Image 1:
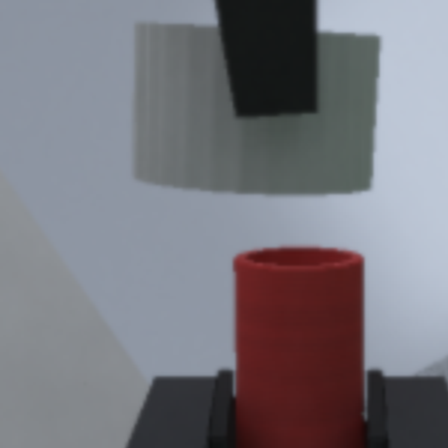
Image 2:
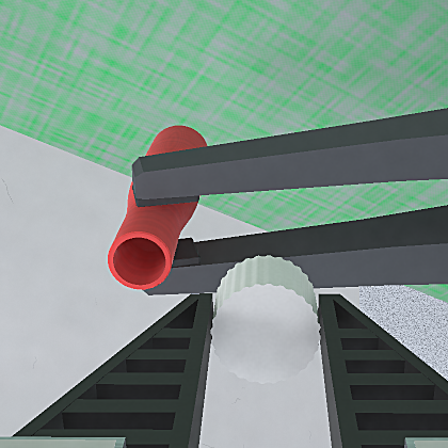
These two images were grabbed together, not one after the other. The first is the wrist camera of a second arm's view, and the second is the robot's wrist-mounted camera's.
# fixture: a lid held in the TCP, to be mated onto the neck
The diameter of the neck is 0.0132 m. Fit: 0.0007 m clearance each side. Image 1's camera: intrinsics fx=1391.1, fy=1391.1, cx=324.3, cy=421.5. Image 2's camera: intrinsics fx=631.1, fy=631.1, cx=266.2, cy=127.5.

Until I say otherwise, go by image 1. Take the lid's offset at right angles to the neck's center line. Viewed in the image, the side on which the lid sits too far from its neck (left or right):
Left
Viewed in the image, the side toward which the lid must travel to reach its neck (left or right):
Right
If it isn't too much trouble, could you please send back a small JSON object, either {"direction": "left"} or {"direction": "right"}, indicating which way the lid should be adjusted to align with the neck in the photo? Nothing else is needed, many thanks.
{"direction": "right"}
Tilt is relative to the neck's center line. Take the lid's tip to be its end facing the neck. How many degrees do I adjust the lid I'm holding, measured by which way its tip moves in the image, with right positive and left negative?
3°
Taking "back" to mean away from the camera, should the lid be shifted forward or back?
back
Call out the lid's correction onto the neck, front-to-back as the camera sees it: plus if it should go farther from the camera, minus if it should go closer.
+25.8 mm
